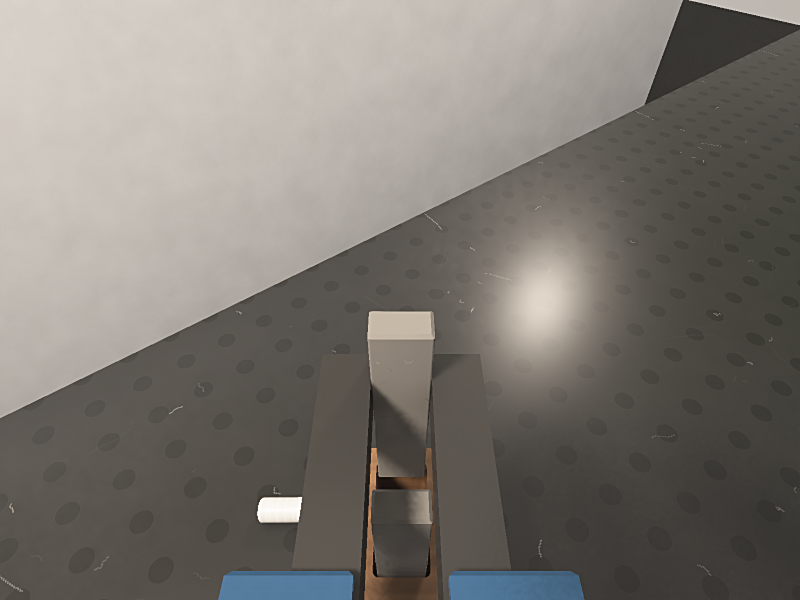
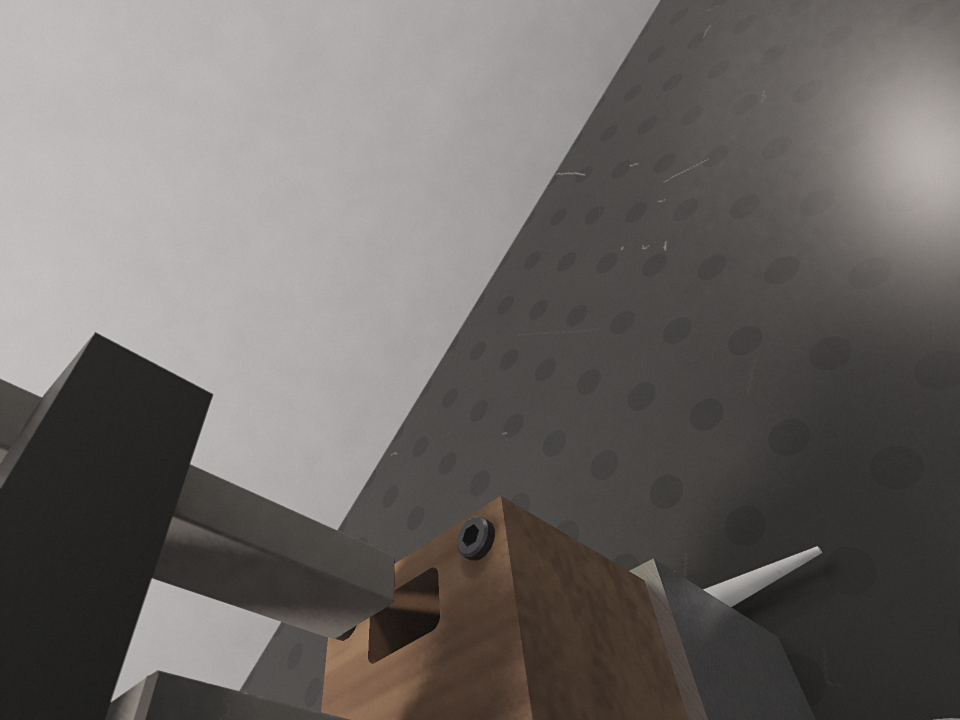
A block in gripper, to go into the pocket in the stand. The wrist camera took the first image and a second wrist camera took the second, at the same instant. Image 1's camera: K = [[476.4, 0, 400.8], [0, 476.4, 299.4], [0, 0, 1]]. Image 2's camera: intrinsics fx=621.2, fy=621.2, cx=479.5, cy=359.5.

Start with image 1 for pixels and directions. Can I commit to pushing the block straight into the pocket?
Yes. It's lined up and straight, so guide it straight in.
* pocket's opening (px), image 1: (401, 477)
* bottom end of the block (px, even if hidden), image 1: (401, 465)
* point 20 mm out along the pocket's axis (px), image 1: (401, 449)
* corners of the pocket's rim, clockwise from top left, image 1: (376, 462), (426, 462), (427, 493), (375, 493)
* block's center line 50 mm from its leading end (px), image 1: (401, 376)
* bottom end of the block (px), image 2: (366, 598)
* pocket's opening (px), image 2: (402, 615)
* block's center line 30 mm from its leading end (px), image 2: (192, 530)
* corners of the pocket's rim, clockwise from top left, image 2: (370, 605), (437, 563), (440, 626), (367, 667)
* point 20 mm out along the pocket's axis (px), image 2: (302, 575)
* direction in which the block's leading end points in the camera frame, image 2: [0.68, 0.51, 0.52]
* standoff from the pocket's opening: 7.6 mm
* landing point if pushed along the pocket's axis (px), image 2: (402, 612)
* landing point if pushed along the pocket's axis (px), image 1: (401, 475)
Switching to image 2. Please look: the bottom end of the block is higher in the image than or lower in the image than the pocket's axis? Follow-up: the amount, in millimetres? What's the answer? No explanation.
higher, 0.3 mm
